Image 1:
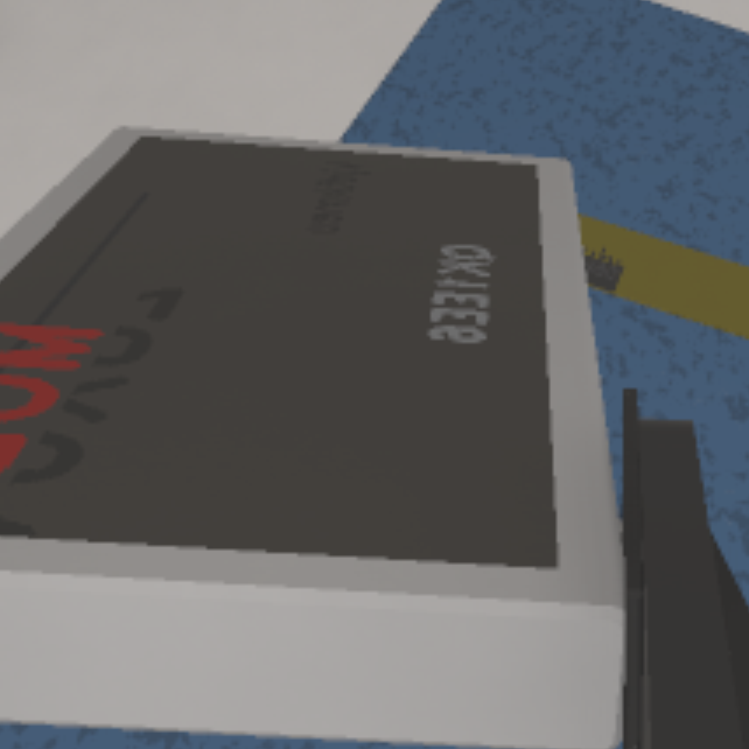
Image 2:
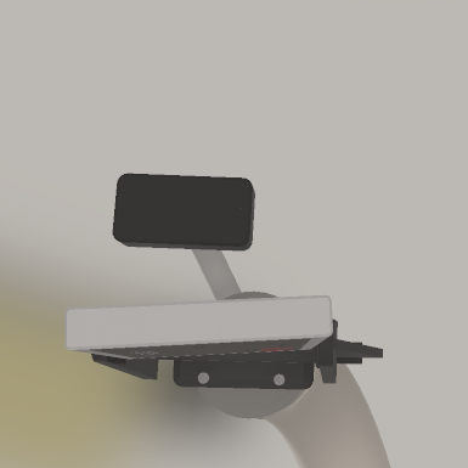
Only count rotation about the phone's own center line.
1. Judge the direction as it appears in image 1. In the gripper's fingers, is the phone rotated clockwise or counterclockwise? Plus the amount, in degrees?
4.3° clockwise
